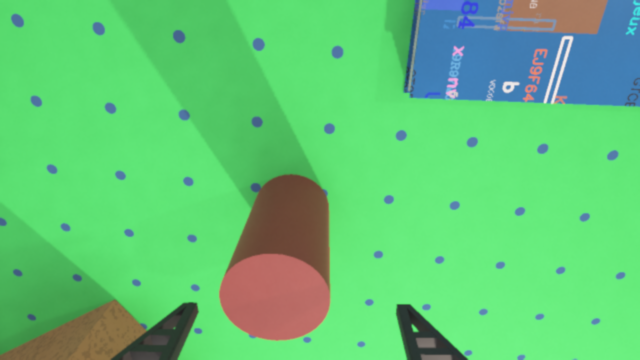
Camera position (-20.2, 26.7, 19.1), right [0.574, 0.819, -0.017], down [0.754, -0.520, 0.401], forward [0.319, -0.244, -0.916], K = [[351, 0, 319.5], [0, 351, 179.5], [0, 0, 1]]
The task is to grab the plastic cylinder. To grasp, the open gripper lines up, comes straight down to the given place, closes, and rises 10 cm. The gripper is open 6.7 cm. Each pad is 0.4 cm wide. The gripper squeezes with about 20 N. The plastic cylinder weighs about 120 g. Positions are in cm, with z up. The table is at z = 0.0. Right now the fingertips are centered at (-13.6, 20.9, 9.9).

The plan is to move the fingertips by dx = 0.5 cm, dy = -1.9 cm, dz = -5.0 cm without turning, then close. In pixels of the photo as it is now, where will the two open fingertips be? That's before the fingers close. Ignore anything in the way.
(211, 255) and (349, 256)

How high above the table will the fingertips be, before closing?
5.0 cm

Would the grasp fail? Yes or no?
No

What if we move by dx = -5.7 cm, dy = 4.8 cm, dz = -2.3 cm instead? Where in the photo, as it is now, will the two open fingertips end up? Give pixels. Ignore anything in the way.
(210, 72) and (424, 71)

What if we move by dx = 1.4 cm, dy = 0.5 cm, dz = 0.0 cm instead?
(236, 327) and (428, 329)

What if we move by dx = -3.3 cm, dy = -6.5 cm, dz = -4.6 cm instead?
(83, 251) and (223, 252)

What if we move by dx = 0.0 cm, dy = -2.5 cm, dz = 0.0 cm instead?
(147, 336) and (335, 338)
